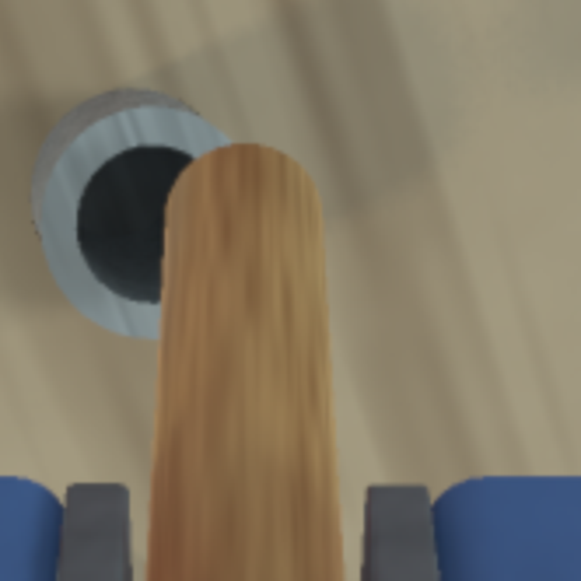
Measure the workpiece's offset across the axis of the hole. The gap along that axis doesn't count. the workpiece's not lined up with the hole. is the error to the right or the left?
to the right

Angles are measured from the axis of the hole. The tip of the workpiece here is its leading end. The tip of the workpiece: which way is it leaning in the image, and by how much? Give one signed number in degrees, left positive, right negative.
-7.1°

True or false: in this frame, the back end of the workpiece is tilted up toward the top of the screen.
False

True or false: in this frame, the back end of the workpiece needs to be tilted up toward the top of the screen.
True

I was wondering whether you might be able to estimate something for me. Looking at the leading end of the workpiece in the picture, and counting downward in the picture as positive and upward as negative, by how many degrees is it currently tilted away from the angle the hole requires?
-19.1°

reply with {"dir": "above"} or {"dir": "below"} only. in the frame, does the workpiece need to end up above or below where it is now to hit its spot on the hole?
{"dir": "below"}

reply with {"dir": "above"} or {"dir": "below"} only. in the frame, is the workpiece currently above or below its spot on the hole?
{"dir": "above"}
